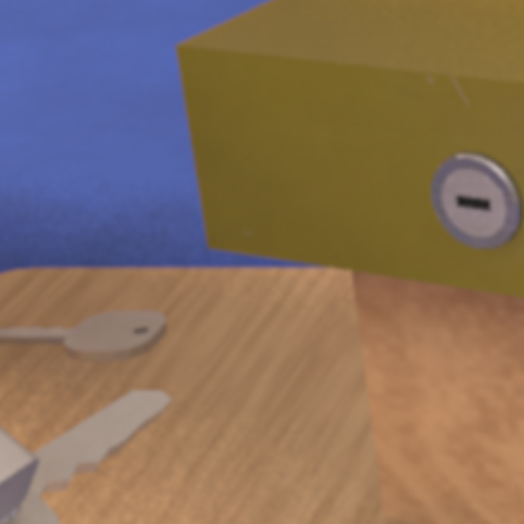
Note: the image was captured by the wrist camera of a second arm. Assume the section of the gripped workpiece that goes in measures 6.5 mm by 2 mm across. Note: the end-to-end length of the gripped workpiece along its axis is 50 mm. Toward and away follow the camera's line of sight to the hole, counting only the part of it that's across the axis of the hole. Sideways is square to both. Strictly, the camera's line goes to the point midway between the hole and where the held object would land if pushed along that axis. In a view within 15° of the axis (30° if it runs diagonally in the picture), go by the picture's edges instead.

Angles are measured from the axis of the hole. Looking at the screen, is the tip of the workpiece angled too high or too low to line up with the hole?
Too low
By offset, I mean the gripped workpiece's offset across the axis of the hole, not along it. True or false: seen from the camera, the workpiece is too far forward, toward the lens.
False
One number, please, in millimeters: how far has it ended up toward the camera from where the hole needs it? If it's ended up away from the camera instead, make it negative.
-2.5 mm
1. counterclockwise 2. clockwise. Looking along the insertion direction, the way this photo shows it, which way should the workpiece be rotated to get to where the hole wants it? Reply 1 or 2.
1
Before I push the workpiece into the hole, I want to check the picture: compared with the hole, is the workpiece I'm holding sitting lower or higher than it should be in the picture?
higher
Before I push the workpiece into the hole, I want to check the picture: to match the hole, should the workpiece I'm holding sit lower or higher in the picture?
lower
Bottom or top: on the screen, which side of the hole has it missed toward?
top
